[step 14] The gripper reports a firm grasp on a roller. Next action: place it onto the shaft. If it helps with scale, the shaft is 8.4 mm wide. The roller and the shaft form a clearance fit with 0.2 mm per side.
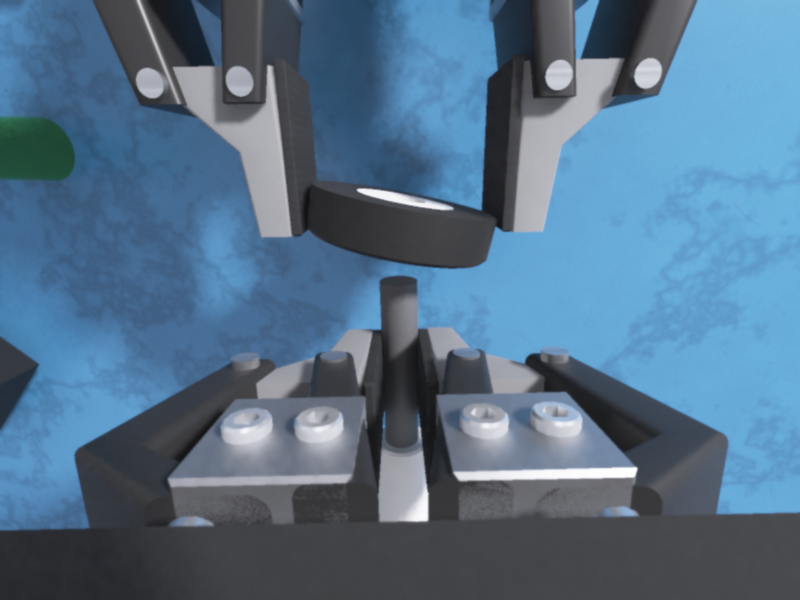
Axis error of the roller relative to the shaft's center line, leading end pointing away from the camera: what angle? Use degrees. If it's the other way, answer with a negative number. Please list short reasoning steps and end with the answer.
If it were straight, the roller would be seen about 79° from end-on
It's seen about 79° from end-on
Its tail end leans 79 - 79 = 0°
Answer: 0
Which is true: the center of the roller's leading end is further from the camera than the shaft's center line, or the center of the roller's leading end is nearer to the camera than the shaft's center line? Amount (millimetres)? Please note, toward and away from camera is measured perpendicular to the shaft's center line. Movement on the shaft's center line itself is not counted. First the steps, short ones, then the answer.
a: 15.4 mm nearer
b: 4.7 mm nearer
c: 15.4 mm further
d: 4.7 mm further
Leading end at (397, 241), shaft at (398, 280)
Gap along the axis ≈ 7.7 mm
Pushed straight on, it lands at (398, 275)
Its miss has a component of 5.7 px further from the camera
Scale that way ≈ 1.22 px/mm
Offset = 5.7 / 1.22 = 4.7 mm
Answer: d
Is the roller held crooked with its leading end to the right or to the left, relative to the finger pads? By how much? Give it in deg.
12° left
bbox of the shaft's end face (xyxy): [379, 275, 417, 286]
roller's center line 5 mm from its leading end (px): (401, 219)
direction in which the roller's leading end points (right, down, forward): [-0.18, 0.93, 0.32]
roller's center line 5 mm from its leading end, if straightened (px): (397, 219)
